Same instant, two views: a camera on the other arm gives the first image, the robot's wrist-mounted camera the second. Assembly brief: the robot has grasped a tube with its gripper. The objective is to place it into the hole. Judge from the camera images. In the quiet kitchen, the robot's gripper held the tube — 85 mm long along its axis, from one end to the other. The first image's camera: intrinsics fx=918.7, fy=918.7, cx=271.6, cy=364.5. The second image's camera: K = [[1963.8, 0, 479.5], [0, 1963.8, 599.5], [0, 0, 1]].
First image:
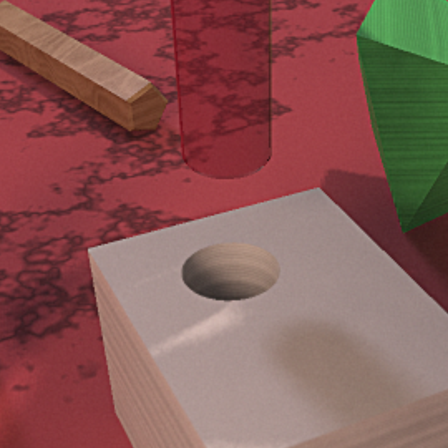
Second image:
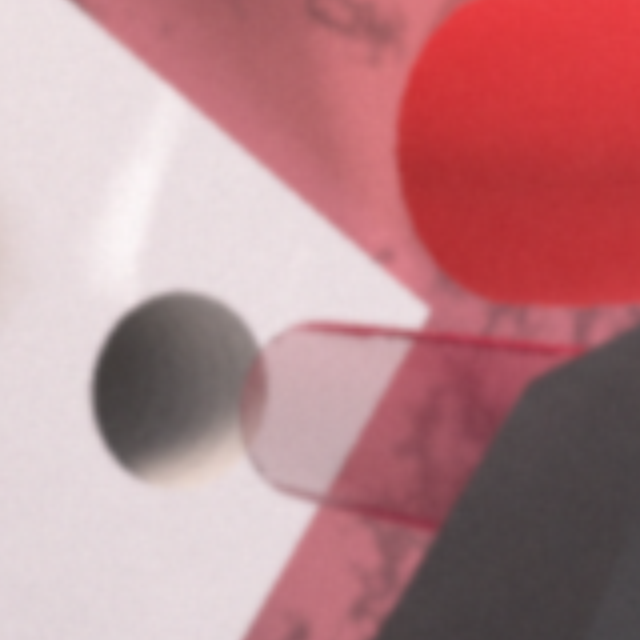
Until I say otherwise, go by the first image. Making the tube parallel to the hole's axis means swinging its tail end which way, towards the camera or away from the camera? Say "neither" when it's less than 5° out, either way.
neither

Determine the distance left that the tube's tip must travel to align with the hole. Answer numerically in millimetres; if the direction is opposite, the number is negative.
0.2
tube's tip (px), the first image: (227, 158)
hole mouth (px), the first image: (230, 270)
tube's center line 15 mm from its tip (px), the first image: (223, 60)
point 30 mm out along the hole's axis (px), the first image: (222, 98)
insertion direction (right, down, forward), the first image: [0.01, 0.75, 0.66]
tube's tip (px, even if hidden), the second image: (312, 410)
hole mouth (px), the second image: (181, 391)
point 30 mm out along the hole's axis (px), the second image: (389, 426)
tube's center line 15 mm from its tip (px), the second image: (431, 431)
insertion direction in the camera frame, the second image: [-0.60, -0.17, 0.78]
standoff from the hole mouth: 20.7 mm
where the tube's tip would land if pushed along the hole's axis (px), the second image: (176, 387)
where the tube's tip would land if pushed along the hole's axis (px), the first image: (232, 272)

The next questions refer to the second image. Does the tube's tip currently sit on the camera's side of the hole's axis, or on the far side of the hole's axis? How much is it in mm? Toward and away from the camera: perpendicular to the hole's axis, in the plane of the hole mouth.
0.5 mm to the camera's side
